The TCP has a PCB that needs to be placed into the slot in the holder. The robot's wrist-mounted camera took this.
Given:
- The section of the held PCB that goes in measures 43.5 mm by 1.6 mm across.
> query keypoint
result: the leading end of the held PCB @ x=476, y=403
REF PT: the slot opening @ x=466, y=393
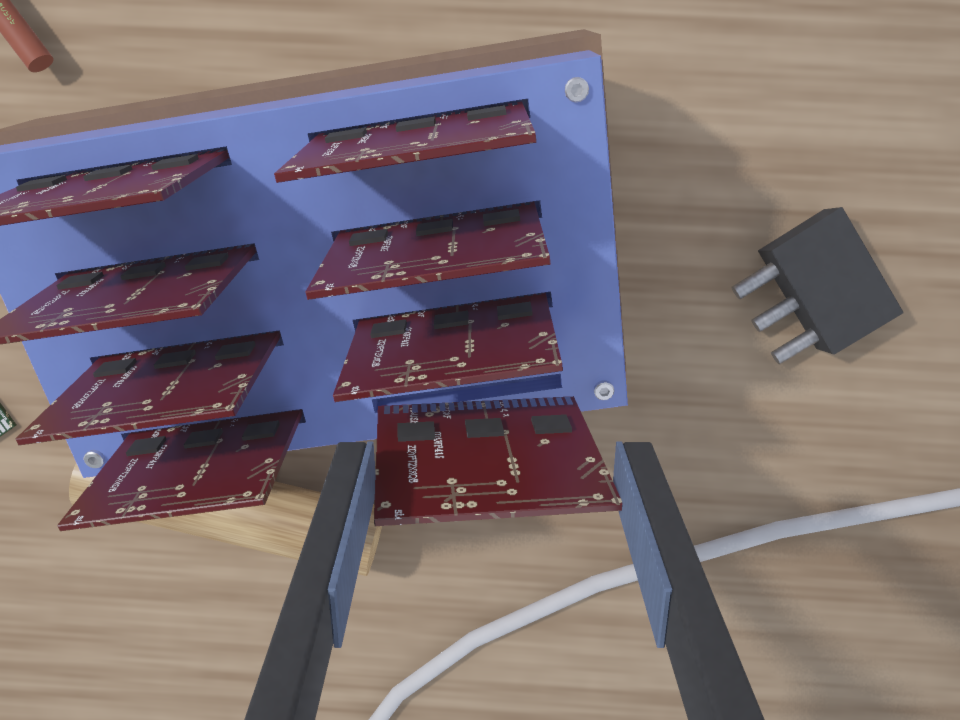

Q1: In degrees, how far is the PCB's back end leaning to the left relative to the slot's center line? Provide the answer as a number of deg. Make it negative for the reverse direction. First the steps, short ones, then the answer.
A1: Leading end at x=476, y=403
30 mm back along its center line: x=493, y=480
If it were straight, that would be at x=477, y=481
The difference has a component of 15.8 px to the right
At about 5.36 px/mm, that's 15.8 / 5.36 = 2.9 mm
Its back end leans asin(2.9 / 30) = 6° that way, so its leading end points to the left
Answer: -6
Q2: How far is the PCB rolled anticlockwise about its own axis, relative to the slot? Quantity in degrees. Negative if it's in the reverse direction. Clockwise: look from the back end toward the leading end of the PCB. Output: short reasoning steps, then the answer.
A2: Across its leading end, its midline runs from x=379, y=408 to x=572, y=399
Matched to the slot, that would run from x=381, y=421 to x=571, y=386
So it's rolled about 9° clockwise
Answer: -9
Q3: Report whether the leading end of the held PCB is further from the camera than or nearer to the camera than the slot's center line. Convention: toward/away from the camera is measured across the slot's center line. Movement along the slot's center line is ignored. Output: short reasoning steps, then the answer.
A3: Leading end at x=476, y=403, slot at x=466, y=393
Gap along the axis ≈ 13.4 mm
Pushed straight in, it lands at x=476, y=376
Its miss has a component of 17.2 px nearer to the camera
Scale that way ≈ 3.72 px/mm
Offset = 17.2 / 3.72 = 4.6 mm
Answer: nearer
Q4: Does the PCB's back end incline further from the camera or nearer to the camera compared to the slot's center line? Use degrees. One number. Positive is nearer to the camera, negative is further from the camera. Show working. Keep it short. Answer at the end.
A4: If it were straight, the PCB would be seen about 29° from end-on
It's seen about 29° from end-on
Its back end leans 29 - 29 = 0°
Answer: 0
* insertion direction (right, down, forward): [-0.01, -0.43, 0.90]
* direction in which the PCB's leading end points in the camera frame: [-0.10, -0.42, 0.90]
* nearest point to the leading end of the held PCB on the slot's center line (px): x=466, y=421
